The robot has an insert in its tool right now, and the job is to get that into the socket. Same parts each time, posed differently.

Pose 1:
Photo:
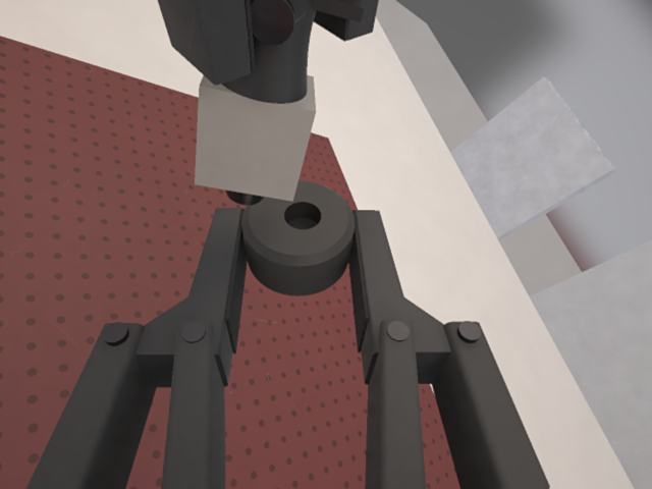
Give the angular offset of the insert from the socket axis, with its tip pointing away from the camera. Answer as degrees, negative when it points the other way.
-7
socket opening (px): [302, 215]
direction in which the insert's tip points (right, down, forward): [-0.25, 0.70, 0.67]

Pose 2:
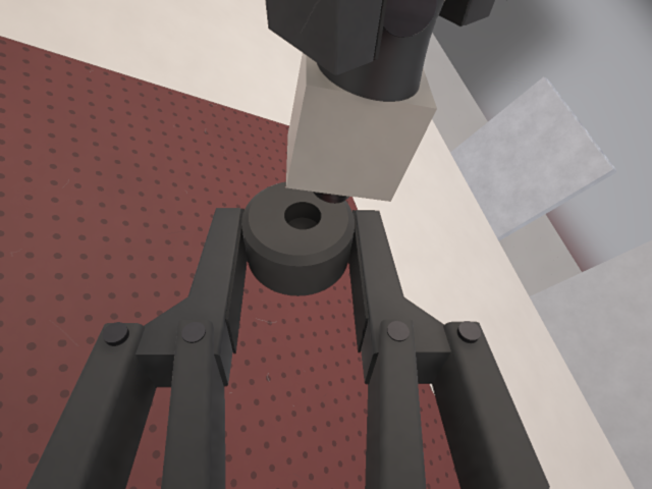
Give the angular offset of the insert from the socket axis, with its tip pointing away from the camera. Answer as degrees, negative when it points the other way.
0
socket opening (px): [302, 215]
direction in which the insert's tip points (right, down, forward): [-0.22, 0.60, 0.77]

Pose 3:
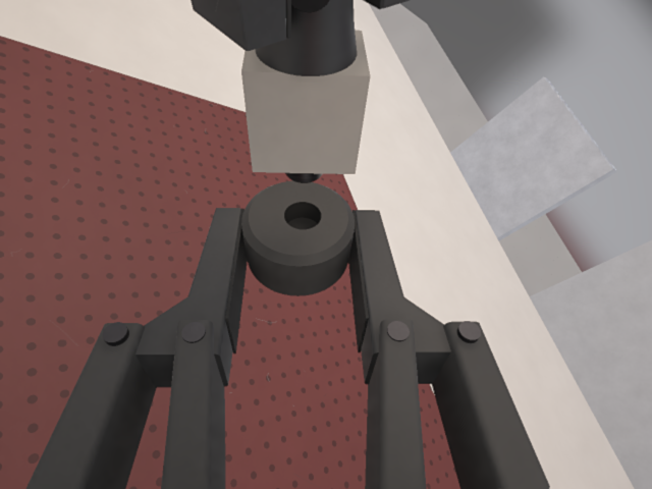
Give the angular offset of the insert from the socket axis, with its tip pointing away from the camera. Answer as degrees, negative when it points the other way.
0
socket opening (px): [302, 215]
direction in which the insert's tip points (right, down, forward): [-0.06, 0.61, 0.79]

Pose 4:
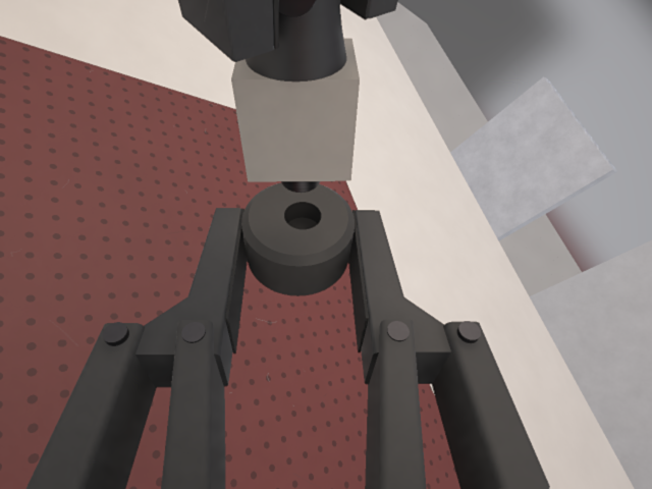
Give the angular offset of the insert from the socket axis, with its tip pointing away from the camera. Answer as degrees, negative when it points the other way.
-3
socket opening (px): [302, 215]
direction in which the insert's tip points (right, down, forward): [-0.02, 0.66, 0.76]

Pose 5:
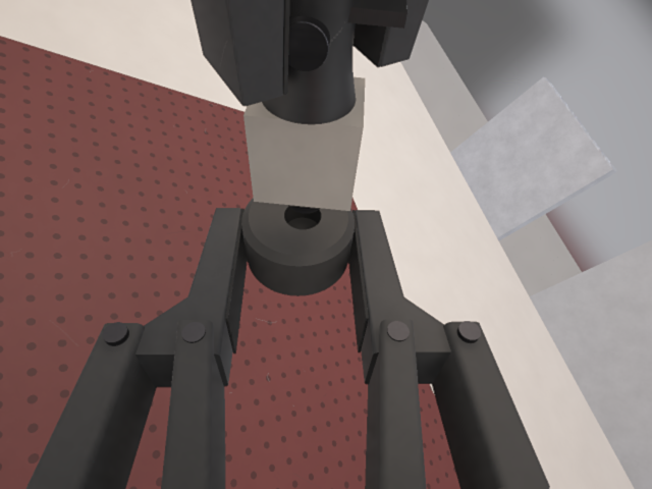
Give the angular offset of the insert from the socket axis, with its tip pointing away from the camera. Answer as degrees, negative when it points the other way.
0
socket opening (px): [302, 215]
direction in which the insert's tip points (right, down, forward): [-0.06, 0.61, 0.79]

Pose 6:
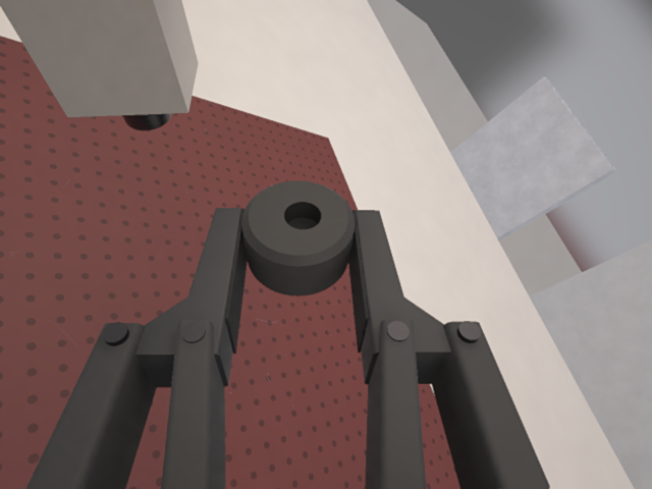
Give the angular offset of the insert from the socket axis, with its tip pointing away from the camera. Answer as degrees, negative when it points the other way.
1
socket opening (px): [302, 215]
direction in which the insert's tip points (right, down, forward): [-0.01, 0.58, 0.81]
